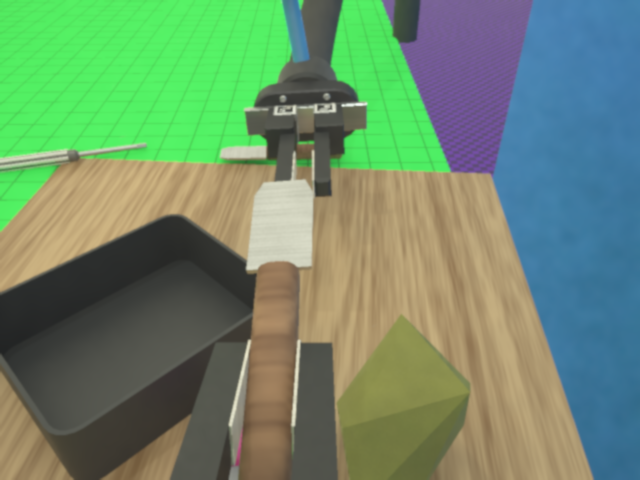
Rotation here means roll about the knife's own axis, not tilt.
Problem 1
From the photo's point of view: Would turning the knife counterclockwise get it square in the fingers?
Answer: no
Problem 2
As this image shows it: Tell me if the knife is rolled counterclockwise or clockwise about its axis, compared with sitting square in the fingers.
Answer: counterclockwise
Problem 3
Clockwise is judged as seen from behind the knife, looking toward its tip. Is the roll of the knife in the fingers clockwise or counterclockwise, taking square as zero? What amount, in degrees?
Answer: 6° counterclockwise
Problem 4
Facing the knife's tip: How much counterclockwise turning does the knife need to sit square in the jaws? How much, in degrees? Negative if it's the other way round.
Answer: +6
